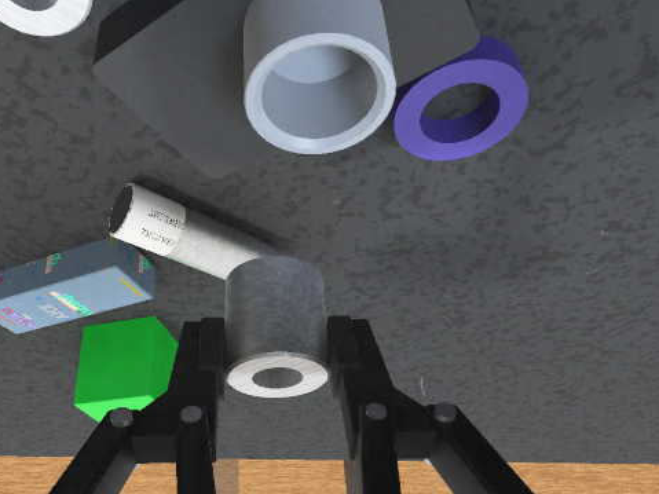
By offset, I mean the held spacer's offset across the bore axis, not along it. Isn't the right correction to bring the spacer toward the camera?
Yes

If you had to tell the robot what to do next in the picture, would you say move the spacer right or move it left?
I'd say move it right.

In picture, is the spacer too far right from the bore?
No
